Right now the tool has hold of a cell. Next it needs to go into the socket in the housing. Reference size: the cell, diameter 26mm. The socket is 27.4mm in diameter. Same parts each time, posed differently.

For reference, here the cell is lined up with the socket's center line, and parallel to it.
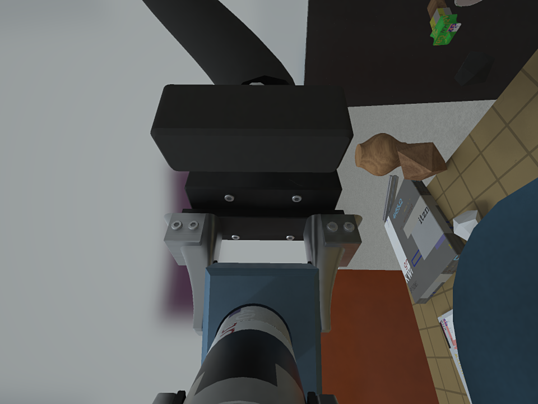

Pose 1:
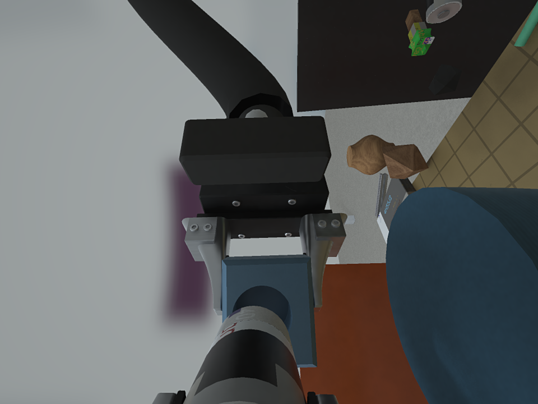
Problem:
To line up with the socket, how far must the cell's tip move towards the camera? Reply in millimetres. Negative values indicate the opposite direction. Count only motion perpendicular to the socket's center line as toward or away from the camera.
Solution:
+1
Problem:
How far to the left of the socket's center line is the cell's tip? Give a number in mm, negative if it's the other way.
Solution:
+3
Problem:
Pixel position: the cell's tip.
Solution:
x=253, y=345
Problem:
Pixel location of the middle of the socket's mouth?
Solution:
x=262, y=317
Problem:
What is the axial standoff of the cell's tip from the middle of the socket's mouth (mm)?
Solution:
25 mm

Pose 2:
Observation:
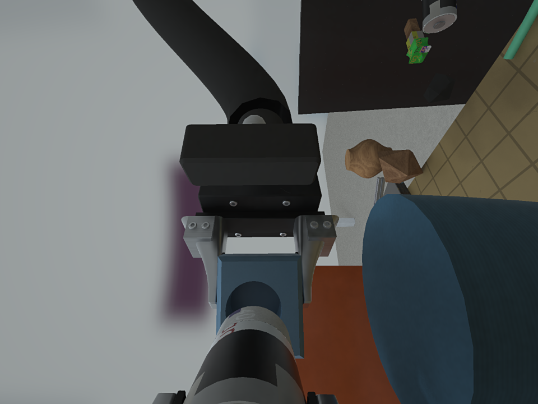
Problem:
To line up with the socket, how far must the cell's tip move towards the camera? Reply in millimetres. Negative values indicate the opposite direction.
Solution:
+2
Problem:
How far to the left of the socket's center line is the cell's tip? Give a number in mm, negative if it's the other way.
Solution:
-1
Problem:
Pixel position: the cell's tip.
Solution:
x=253, y=345
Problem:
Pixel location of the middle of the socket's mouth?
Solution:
x=253, y=310
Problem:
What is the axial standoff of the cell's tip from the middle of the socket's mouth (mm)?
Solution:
32 mm
